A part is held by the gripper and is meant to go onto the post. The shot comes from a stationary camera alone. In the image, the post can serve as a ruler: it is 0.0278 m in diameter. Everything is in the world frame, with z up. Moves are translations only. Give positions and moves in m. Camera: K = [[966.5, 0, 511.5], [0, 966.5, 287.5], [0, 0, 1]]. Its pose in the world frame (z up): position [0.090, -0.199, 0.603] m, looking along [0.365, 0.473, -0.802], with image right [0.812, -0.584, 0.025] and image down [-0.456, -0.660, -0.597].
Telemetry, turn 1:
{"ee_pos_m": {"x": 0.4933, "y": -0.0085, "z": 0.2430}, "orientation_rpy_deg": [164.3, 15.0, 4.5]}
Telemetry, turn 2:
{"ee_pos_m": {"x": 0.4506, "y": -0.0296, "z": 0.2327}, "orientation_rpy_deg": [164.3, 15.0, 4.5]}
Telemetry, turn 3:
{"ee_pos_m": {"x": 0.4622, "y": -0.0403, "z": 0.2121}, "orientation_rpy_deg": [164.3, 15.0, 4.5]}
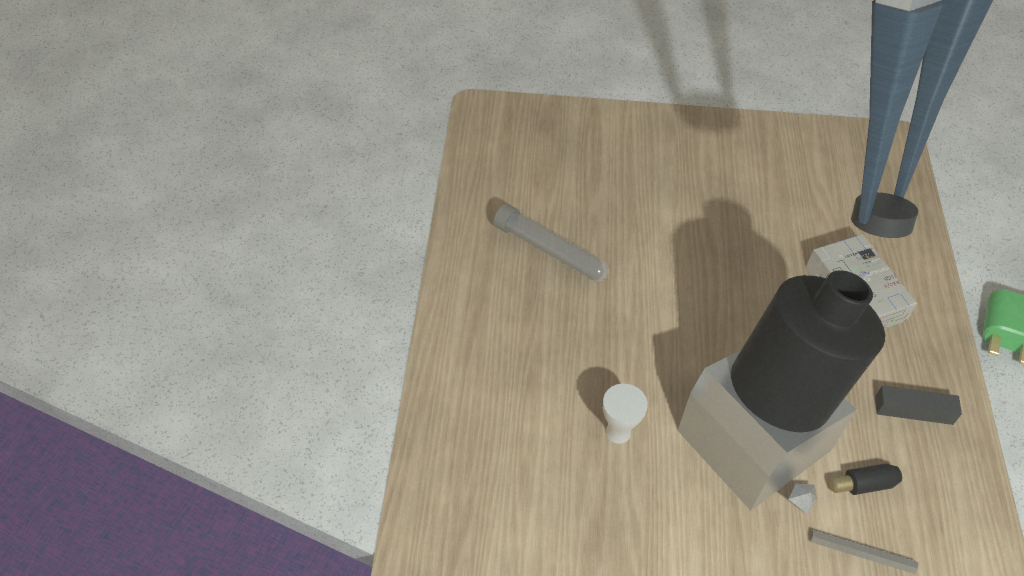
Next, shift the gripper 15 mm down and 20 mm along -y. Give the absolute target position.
{"x": 0.4622, "y": -0.0603, "z": 0.1971}
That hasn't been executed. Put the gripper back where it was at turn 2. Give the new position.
{"x": 0.4506, "y": -0.0296, "z": 0.2327}
